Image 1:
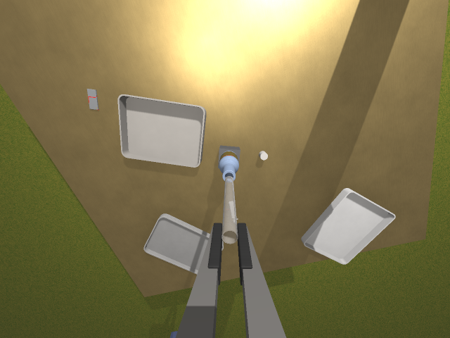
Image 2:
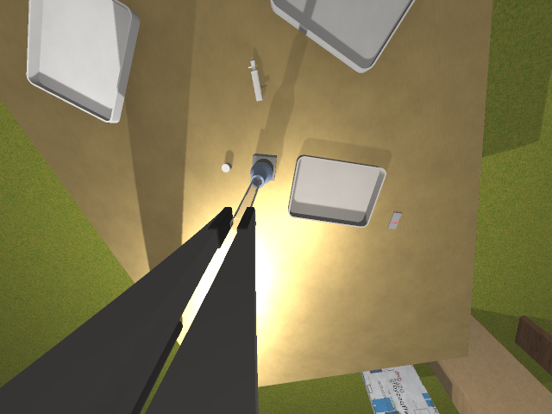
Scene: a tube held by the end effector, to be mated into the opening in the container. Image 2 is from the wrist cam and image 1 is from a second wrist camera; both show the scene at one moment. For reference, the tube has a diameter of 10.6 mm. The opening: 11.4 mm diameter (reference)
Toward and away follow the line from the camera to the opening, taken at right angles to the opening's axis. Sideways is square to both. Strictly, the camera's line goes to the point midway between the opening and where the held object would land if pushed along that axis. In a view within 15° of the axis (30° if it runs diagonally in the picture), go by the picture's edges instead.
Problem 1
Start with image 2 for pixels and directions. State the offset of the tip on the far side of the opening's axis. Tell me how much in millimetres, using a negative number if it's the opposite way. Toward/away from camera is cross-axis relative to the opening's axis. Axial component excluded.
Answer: -1.8

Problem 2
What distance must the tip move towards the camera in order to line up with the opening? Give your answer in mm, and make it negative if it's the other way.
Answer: -1.8
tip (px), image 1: [229, 179]
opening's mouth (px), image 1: [229, 176]
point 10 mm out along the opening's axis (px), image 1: [229, 179]
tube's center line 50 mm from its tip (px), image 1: [229, 197]
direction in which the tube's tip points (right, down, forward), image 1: [0.02, -0.28, 0.96]
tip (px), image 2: [256, 181]
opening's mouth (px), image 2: [257, 181]
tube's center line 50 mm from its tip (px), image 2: [250, 196]
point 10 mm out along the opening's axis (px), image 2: [256, 183]
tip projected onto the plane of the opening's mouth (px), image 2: [257, 180]
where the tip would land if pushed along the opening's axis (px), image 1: [229, 178]
